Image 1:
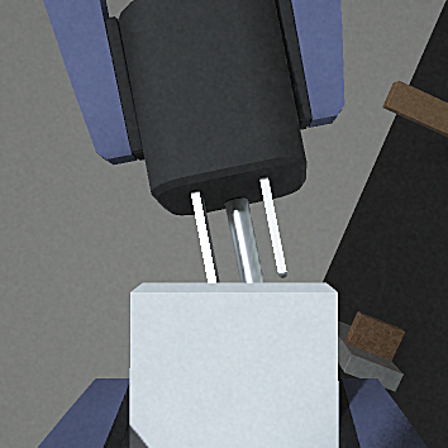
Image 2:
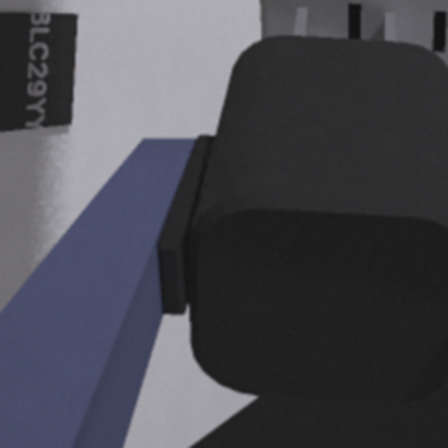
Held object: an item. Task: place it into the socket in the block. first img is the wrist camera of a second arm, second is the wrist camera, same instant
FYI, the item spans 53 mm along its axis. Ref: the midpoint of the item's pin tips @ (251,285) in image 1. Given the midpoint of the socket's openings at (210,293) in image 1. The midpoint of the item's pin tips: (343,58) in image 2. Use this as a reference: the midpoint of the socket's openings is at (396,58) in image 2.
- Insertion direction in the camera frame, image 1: [0.00, 1.00, -0.04]
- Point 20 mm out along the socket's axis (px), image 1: (210,189)
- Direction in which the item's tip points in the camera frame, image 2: [0.00, -0.46, 0.89]
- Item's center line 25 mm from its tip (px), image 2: (338,153)
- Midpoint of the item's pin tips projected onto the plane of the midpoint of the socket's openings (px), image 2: (345,54)
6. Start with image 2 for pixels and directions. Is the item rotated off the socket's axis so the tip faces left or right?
Left
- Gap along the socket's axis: 1 mm
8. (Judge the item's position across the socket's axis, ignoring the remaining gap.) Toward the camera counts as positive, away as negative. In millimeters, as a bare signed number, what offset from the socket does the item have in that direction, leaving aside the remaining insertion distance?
-3
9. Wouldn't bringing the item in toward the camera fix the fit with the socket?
Yes
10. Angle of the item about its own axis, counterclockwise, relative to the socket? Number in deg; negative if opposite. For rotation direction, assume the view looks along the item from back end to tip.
-4
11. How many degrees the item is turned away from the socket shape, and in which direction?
4° clockwise
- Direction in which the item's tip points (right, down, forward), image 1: [0.19, 0.98, -0.05]
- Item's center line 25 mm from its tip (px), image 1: (226,159)
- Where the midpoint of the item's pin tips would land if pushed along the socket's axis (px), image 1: (251,293)
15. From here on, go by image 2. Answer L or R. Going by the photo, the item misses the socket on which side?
L
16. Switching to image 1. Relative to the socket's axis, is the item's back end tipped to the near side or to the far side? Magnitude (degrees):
1° to the far side
